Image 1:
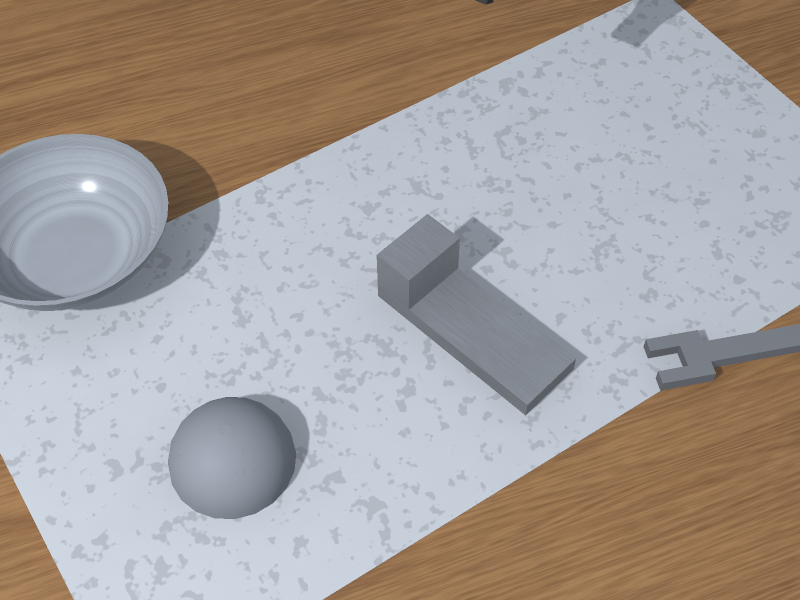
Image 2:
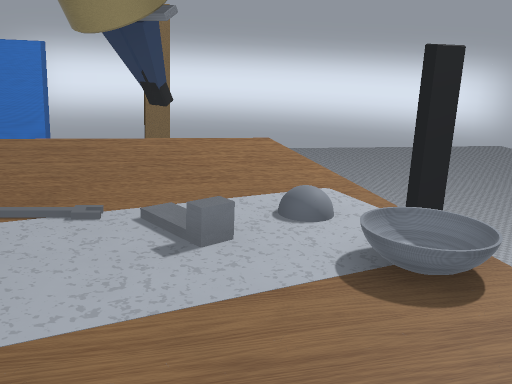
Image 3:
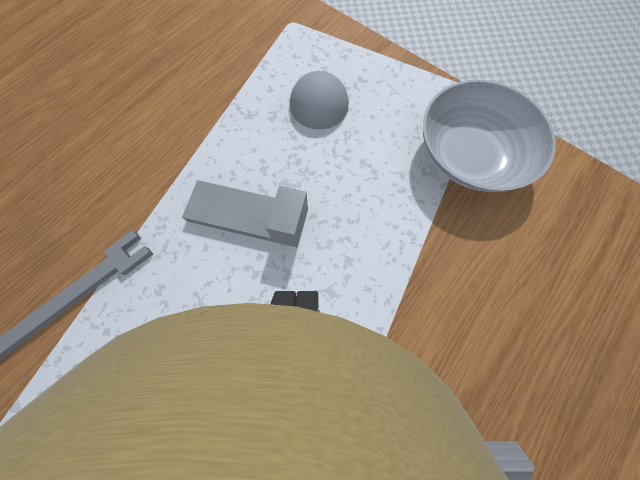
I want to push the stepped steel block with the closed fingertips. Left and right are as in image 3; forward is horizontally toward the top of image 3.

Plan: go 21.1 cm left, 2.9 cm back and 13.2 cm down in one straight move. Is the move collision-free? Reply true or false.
true
